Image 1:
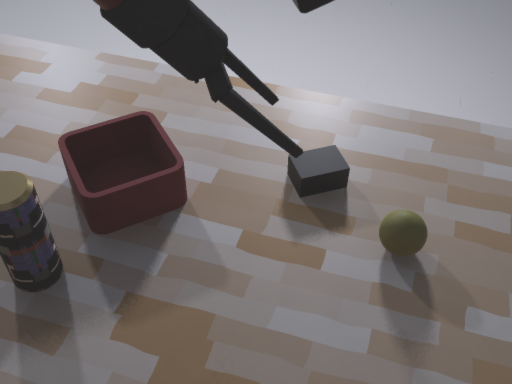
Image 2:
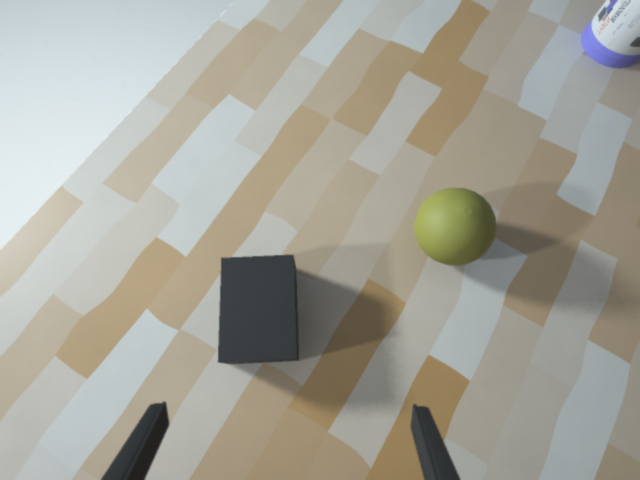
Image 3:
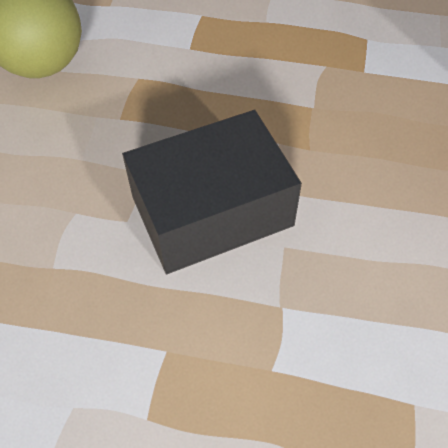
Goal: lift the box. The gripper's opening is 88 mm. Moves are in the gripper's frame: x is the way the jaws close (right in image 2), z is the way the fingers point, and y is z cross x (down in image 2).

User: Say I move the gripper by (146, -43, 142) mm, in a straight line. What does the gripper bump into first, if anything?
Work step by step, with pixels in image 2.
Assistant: Path of the gripper's tip: (289, 414) to (525, 200)
Height above the table: 119 mm to 37 mm
After 183 mm, a finger hits the ball at (436, 222).
Answer: The ball

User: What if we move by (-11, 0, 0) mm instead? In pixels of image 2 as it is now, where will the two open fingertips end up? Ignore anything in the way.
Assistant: (139, 412) and (382, 414)

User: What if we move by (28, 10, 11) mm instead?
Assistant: (252, 413) and (475, 415)

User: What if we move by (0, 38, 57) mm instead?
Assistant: (216, 386) and (381, 388)

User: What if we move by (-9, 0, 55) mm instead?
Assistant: (190, 327) and (369, 329)
